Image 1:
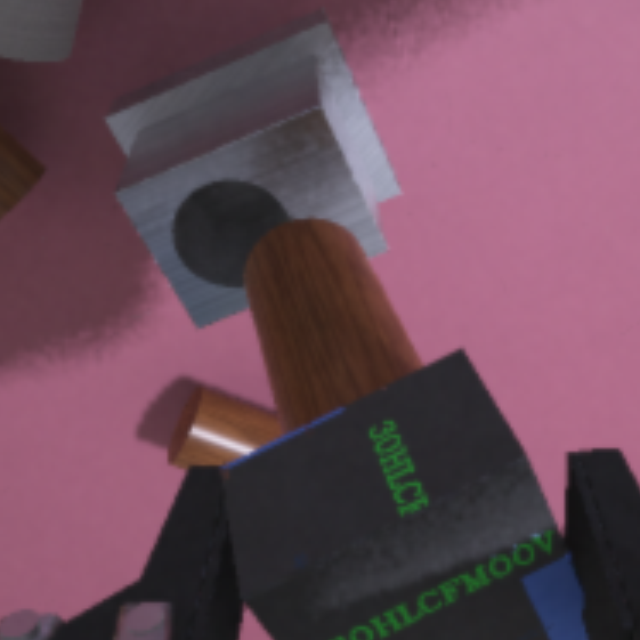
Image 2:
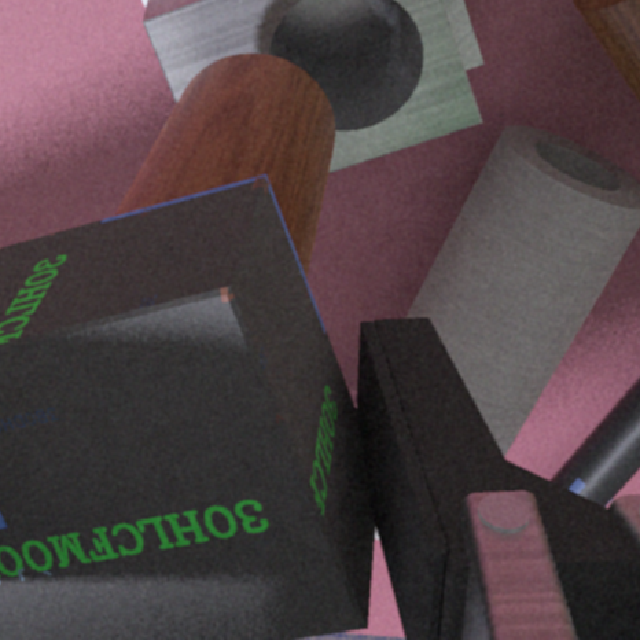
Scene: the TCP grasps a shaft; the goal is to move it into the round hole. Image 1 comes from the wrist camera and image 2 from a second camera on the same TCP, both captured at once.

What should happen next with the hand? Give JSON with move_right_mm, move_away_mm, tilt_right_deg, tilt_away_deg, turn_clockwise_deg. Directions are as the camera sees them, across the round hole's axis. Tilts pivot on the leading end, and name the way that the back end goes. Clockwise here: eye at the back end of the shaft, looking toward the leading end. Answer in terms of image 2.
{"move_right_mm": 18.9, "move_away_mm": -0.2, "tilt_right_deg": 8, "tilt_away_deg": 2, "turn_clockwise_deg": 0}
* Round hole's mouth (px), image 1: x=232, y=235
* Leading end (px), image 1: x=306, y=274
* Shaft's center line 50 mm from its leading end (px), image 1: x=352, y=393
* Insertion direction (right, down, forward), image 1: [-0.12, -0.48, 0.87]
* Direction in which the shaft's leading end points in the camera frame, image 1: [-0.26, -0.47, 0.84]
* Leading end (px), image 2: x=254, y=129
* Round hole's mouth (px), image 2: x=345, y=59
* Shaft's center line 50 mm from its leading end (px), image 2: x=207, y=254
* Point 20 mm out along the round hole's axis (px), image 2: x=353, y=94
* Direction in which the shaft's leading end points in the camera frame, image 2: [0.22, -0.35, 0.91]
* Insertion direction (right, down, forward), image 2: [0.07, -0.36, 0.93]
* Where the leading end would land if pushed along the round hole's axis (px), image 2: x=253, y=72
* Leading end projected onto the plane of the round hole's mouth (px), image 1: x=302, y=220
